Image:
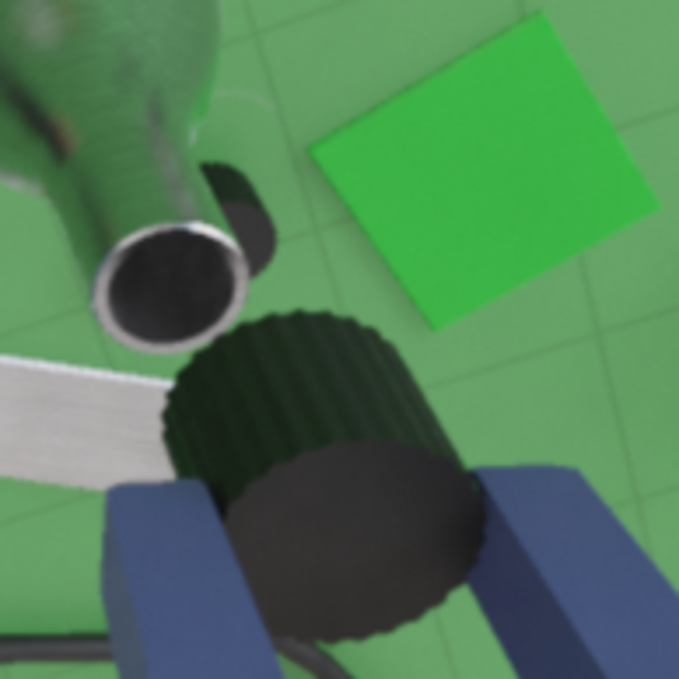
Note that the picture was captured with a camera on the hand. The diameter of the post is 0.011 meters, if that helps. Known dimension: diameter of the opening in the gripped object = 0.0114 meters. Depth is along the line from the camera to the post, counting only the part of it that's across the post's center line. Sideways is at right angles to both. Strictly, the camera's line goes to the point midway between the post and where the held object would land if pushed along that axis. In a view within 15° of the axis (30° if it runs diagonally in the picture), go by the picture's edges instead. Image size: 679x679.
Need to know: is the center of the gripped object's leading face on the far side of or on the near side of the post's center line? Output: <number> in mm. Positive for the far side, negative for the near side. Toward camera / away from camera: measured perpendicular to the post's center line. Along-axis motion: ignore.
1.9

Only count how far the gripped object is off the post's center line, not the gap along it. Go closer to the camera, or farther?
Closer.

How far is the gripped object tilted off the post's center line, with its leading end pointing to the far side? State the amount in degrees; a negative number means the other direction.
-1

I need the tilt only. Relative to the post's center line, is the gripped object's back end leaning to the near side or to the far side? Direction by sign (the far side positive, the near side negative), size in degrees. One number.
1

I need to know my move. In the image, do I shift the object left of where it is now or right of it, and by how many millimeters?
Left of it, 3.5 mm

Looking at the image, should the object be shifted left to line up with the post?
Yes

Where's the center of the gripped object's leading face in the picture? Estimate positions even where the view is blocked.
[284, 410]

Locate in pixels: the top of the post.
[171, 291]

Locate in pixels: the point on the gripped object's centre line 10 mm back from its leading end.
[337, 521]

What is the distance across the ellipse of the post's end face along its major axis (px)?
161

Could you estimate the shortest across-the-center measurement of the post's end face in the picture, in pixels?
128

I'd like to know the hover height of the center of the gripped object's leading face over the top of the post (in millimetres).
12.9

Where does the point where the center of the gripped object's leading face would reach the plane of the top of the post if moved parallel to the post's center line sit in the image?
[228, 292]

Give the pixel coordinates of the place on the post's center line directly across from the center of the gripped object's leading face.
[221, 408]
